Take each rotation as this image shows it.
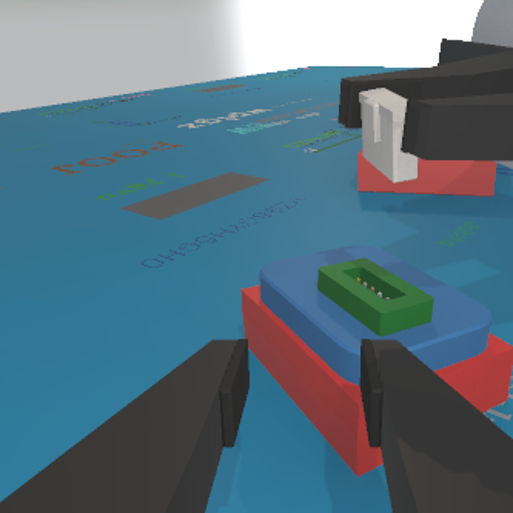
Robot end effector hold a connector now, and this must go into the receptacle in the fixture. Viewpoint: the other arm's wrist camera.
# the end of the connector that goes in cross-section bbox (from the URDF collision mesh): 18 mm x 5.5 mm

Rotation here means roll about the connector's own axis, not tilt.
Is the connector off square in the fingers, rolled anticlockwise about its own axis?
no
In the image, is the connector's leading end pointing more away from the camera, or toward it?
away
